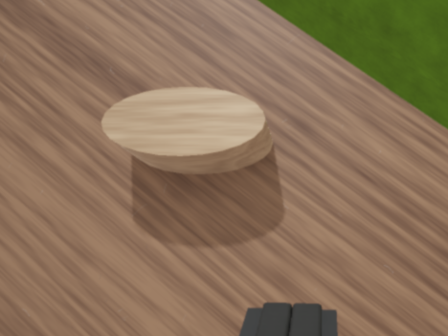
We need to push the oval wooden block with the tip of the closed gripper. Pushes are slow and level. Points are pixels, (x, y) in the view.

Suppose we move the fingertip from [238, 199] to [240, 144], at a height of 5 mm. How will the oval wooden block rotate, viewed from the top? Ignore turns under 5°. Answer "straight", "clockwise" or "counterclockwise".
counterclockwise
